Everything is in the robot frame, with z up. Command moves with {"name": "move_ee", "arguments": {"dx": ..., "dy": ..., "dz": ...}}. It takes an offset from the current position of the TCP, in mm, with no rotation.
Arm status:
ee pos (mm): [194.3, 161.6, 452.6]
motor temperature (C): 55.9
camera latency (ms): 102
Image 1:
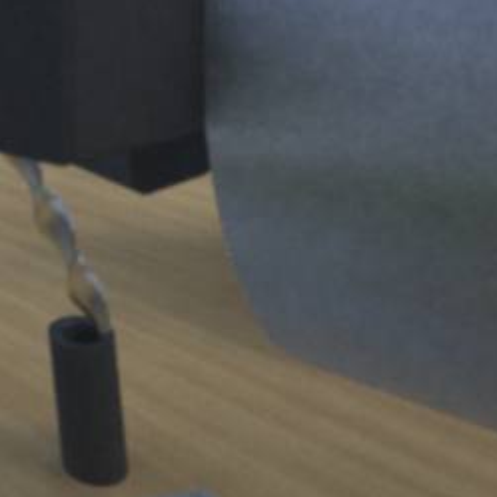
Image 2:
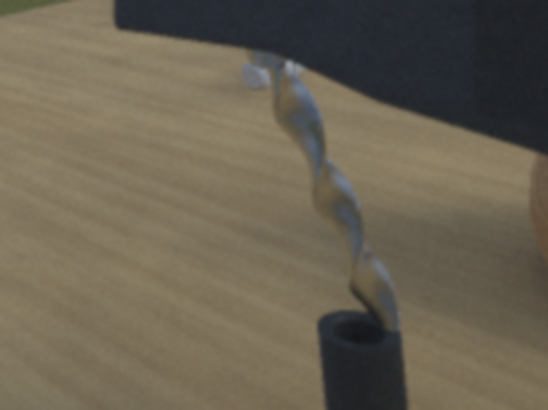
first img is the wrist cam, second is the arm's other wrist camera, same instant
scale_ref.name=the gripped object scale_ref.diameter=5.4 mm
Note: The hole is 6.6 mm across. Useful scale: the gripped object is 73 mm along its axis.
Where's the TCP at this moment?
[194.3, 161.6, 452.6]
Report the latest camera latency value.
102 ms
